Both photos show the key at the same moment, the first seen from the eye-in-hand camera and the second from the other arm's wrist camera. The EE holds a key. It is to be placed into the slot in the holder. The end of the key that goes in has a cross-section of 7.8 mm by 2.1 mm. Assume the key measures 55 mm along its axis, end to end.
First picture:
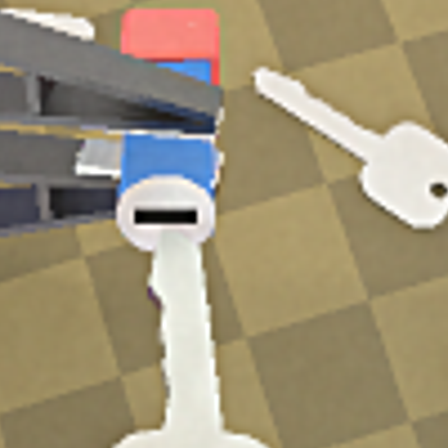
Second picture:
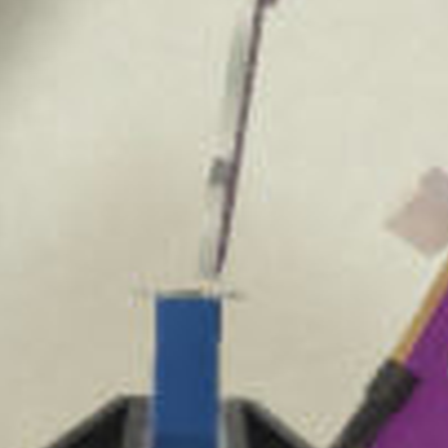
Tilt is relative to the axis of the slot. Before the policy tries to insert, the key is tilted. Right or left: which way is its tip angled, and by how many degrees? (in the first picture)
Left, 6 degrees
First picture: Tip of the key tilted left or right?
Left
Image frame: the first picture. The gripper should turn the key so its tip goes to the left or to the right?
So the tip goes to the right.
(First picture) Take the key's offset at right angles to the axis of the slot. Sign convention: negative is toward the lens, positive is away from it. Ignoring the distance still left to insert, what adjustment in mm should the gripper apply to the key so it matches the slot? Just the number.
-2.0
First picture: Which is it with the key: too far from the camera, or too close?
Too far from the camera, 2.0 mm.
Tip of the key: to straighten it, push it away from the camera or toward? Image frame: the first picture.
Away
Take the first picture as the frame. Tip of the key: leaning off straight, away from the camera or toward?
Toward
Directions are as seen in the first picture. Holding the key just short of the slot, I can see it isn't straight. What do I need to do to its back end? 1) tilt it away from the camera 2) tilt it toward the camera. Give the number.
2
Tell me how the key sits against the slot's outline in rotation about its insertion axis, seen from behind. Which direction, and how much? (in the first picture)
Clockwise, 11 degrees
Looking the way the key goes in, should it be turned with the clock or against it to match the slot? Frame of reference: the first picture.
Against it
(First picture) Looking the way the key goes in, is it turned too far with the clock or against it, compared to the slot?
With it
